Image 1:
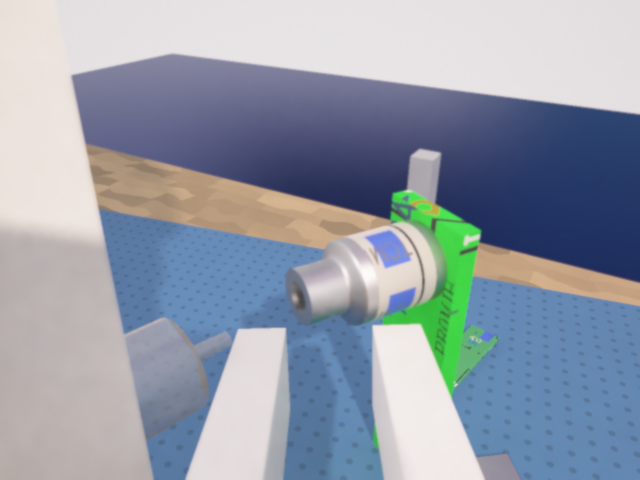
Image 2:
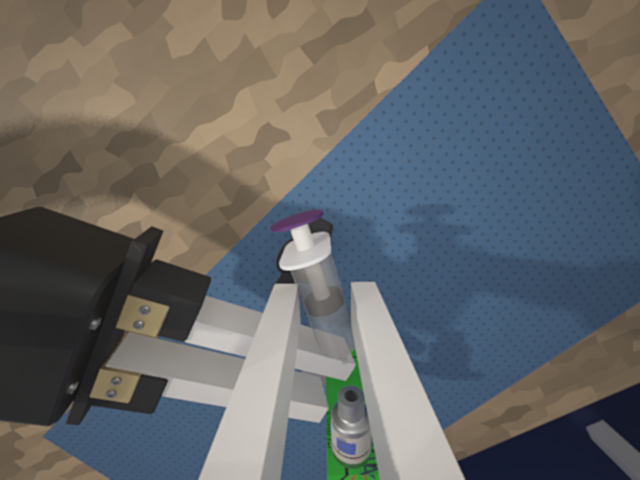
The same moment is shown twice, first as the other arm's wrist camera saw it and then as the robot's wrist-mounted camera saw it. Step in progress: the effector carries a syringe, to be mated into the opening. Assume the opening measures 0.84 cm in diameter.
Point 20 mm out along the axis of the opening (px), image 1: (224, 320)
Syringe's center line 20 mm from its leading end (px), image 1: (152, 377)
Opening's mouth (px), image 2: (351, 395)
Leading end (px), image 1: (227, 338)
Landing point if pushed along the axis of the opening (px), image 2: (345, 391)

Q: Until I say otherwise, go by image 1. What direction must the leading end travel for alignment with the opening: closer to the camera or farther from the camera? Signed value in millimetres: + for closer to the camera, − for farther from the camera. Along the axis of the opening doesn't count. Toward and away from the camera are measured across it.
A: -0.7

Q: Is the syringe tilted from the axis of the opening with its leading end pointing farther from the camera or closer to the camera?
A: Farther

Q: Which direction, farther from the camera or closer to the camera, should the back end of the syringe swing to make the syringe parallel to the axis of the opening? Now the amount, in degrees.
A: Farther, 13°

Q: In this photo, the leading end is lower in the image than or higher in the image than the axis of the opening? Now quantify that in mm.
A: Lower, 4.4 mm

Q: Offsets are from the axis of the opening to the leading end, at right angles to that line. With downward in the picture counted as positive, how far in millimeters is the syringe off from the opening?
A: +4.4 mm
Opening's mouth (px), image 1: (298, 297)

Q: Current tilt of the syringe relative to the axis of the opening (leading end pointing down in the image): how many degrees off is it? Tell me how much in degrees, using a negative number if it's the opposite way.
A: -9

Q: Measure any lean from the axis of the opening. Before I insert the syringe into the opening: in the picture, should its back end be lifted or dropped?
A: Lifted
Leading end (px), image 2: (345, 362)
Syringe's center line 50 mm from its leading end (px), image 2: (319, 286)
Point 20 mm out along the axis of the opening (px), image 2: (351, 366)
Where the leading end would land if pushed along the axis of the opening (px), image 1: (304, 313)

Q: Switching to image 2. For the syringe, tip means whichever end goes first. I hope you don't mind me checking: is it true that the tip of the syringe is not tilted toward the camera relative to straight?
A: Yes

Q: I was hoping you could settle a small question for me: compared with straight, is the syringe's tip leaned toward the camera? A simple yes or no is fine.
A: No
